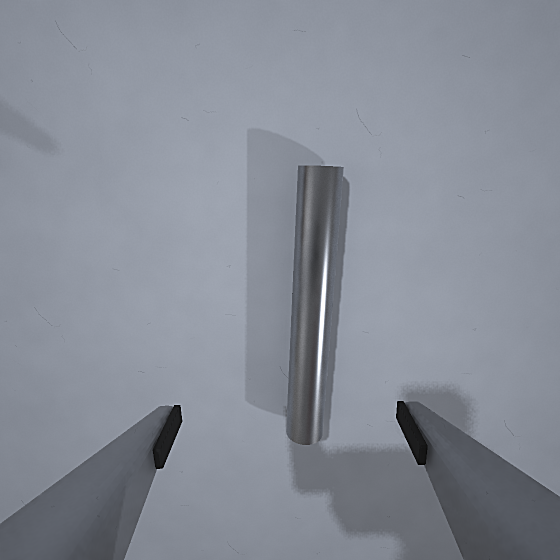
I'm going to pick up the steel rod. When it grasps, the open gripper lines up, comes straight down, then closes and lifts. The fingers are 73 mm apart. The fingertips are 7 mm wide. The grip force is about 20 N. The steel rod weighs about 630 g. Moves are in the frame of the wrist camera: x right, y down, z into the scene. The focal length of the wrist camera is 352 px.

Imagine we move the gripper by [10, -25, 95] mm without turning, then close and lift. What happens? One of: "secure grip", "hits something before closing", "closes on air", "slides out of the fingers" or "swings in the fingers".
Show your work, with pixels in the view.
Open fingertips: [242, 313] and [361, 311]
Their height above the table: 11 mm
Way in: clear.
The fingers overlap it by 14 mm from their tips.
Width at the pads: 24 mm
Once gripped, the pads press on it head-on.
Weight: about 630 g
Center of mass: [311, 314], 1 mm horizontally from the middle of where it's gripped
The pads can hold that.
Answer: secure grip

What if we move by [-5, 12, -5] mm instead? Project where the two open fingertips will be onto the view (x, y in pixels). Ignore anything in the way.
[163, 456] and [387, 452]

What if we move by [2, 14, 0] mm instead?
[188, 454] and [402, 451]

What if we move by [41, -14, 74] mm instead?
[292, 337] and [425, 334]

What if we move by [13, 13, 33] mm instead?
[233, 414] and [401, 411]

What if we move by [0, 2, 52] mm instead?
[211, 377] and [361, 374]

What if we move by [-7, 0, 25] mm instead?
[182, 389] and [358, 386]

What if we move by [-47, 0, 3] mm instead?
[49, 409] and [257, 405]

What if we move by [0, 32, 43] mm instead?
[207, 446] and [365, 444]
